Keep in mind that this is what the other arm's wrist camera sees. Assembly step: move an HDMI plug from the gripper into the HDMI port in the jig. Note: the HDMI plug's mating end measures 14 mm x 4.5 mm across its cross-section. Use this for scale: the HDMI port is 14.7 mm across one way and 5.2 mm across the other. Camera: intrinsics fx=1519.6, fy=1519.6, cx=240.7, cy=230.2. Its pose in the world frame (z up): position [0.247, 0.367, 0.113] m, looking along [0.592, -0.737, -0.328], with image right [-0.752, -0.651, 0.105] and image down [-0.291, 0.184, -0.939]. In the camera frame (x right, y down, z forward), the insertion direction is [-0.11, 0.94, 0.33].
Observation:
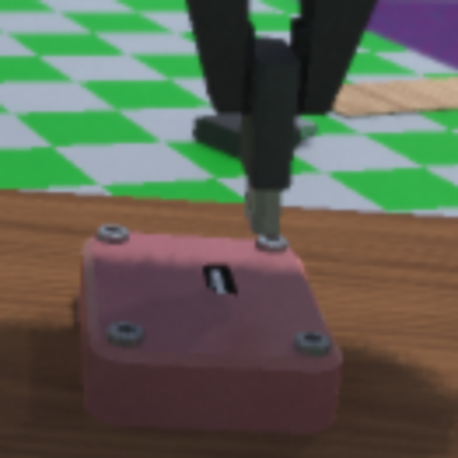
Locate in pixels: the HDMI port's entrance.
(219, 278)
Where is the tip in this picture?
(260, 223)
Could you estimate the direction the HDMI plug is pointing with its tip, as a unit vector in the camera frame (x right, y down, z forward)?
[-0.06, 0.94, 0.33]
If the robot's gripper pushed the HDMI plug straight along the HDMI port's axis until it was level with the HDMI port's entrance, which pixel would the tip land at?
(253, 280)
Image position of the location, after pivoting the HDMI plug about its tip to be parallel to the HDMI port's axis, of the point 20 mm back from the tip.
(273, 113)
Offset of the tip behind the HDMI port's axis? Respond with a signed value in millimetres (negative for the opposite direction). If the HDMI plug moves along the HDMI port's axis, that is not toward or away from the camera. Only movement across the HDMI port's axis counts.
1
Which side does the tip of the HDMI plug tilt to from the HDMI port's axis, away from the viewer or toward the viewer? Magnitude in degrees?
0.2 degrees away
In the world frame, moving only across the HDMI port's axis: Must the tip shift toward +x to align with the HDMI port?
yes
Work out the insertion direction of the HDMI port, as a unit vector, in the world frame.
[0.00, 0.00, -1.00]
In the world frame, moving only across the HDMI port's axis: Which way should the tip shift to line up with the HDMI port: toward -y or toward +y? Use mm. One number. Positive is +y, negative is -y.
4
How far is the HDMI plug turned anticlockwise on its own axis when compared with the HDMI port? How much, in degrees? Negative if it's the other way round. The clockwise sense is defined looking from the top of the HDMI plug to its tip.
0.0
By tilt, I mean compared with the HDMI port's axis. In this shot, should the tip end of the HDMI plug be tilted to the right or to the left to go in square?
It should be tilted to the left.
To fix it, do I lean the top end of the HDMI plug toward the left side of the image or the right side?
Right side
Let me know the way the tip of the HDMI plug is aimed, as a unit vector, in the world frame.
[-0.03, -0.03, -1.00]
